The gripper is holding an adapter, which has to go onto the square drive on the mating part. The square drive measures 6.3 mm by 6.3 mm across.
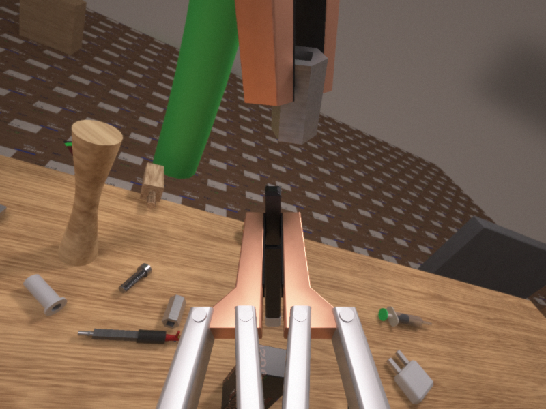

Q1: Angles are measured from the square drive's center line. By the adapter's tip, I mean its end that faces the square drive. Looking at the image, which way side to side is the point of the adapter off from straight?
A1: Left

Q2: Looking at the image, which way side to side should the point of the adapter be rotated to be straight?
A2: Right

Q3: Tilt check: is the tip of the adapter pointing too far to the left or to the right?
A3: left

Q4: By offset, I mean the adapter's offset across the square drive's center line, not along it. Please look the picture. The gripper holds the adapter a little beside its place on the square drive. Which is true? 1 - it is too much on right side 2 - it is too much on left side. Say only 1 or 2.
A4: 1

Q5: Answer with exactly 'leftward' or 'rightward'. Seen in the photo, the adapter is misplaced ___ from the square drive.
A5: rightward

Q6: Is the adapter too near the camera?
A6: Yes

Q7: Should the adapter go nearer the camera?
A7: No

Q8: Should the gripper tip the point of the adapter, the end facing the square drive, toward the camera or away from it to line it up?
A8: Toward the camera

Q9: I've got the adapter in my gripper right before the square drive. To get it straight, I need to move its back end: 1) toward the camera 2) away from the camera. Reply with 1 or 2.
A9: 2

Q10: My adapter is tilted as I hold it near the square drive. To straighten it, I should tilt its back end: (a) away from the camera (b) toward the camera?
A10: a

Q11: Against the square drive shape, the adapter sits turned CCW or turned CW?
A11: CW

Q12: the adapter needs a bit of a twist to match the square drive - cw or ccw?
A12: ccw
